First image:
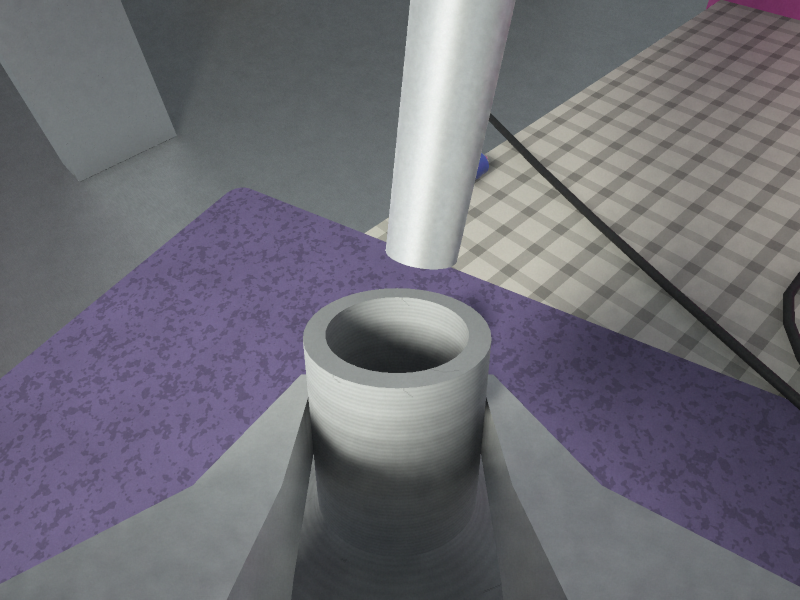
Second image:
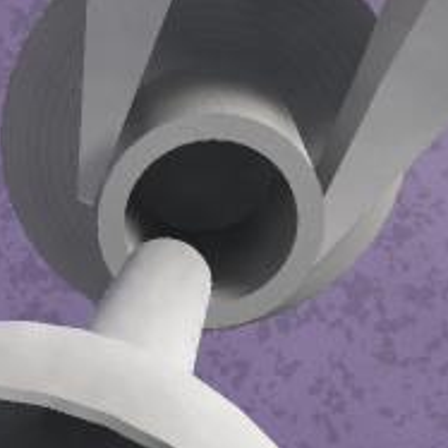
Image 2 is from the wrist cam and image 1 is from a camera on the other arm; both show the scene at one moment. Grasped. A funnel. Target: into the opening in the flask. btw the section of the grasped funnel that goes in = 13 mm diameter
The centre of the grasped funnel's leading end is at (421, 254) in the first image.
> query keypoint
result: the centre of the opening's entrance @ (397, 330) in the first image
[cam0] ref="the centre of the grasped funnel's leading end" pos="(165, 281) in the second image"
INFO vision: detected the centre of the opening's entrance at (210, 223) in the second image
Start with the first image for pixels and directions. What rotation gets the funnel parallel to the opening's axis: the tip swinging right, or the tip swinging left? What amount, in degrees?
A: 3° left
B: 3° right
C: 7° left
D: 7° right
D

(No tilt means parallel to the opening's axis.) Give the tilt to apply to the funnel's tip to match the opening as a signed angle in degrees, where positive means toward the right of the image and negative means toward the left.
+7°

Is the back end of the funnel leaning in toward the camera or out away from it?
away

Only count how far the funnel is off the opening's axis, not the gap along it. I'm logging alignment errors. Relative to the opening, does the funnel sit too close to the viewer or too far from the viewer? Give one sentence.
It sits too far from the viewer.

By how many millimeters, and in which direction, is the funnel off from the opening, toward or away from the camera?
5.6 mm away from the camera

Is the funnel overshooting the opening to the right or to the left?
right

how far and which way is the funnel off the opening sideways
3.3 mm right
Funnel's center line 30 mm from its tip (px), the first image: (458, 24)
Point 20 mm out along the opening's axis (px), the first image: (397, 195)
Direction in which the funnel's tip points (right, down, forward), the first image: [-0.13, 0.90, 0.43]
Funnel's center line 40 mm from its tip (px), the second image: (103, 430)
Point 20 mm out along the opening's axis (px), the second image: (216, 279)
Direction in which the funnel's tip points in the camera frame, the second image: [0.27, -0.38, 0.88]
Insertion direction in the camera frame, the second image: [0.13, -0.39, 0.91]
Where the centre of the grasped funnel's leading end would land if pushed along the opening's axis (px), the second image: (165, 255)
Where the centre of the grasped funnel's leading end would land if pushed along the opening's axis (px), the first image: (420, 311)

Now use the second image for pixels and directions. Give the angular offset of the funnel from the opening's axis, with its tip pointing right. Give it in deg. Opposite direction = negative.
+8
